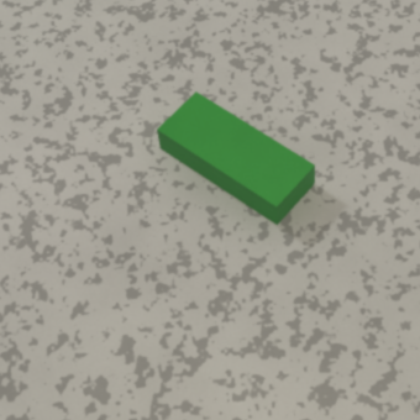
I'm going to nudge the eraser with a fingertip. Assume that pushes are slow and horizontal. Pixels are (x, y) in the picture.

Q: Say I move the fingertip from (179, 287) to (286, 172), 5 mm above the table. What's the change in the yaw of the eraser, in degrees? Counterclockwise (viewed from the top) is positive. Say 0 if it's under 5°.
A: 40
